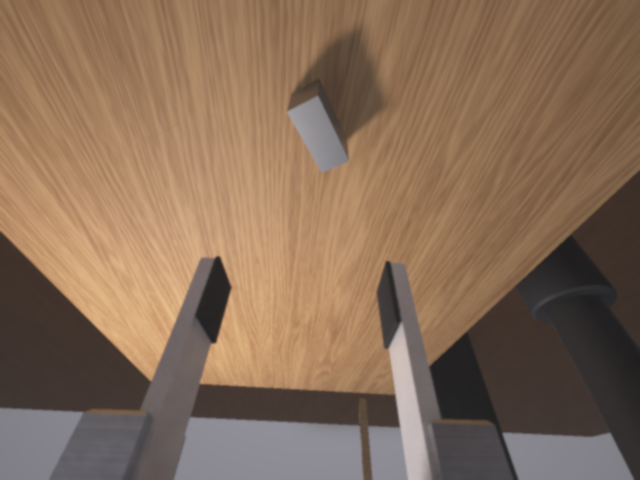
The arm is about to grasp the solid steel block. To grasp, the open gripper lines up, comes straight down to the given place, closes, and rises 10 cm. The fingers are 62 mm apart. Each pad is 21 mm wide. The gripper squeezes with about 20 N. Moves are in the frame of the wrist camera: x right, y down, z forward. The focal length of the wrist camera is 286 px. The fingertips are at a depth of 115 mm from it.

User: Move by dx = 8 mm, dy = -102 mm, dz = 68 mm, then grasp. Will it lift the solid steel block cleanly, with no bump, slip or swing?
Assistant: Yes.

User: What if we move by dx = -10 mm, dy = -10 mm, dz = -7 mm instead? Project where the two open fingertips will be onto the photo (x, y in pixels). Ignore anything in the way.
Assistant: (194, 249) and (357, 253)

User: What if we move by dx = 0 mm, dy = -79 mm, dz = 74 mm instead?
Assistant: (263, 141) and (356, 143)

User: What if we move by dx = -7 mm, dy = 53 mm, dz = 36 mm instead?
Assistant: (236, 365) and (353, 368)

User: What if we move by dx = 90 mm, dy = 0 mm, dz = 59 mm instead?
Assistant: (406, 261) and (508, 264)

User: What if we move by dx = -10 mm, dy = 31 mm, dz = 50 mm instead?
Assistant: (237, 315) and (344, 319)

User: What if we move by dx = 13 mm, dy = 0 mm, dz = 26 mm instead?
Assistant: (270, 266) and (395, 270)

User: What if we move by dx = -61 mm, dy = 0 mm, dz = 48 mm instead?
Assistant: (148, 262) and (256, 265)

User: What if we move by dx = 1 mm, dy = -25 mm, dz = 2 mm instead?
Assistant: (232, 211) and (382, 215)
